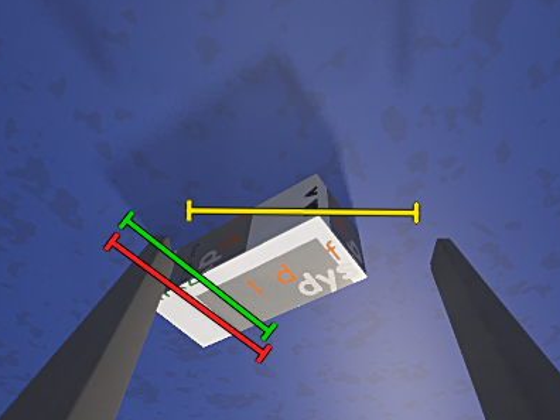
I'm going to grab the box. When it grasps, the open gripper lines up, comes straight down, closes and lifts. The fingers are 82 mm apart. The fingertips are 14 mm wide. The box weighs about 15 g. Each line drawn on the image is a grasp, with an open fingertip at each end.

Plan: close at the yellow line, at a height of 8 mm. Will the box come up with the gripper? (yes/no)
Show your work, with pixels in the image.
Open fingertips: (189, 210) and (416, 212)
Way in: clear.
The fingers overlap it by 16 mm from their tips.
They meet a corner or a slope.
That's too steep for friction to hold.
Answer: no
